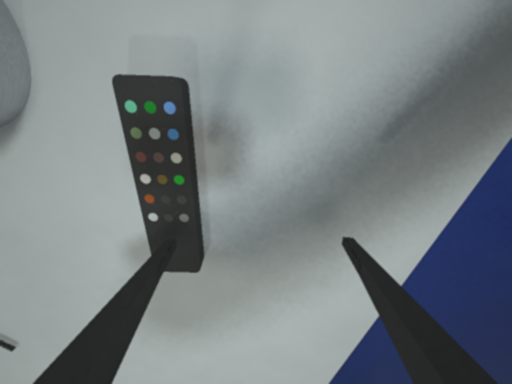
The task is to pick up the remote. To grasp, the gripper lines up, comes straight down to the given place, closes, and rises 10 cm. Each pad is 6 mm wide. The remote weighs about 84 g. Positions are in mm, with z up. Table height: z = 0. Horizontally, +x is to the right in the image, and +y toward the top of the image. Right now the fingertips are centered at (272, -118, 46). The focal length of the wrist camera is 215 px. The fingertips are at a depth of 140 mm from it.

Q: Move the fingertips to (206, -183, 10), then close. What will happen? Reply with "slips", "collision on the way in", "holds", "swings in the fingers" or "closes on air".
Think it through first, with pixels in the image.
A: Open fingertips: (130, 273) and (244, 272)
Their height above the table: 10 mm
Way in: clear.
Between the pads: nothing. They close 4 mm to the side of it.
Answer: closes on air

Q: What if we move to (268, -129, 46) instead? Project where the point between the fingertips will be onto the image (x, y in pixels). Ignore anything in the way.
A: (252, 254)

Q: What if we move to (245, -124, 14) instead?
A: (224, 221)

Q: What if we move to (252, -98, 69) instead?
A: (220, 238)

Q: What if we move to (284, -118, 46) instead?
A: (276, 241)
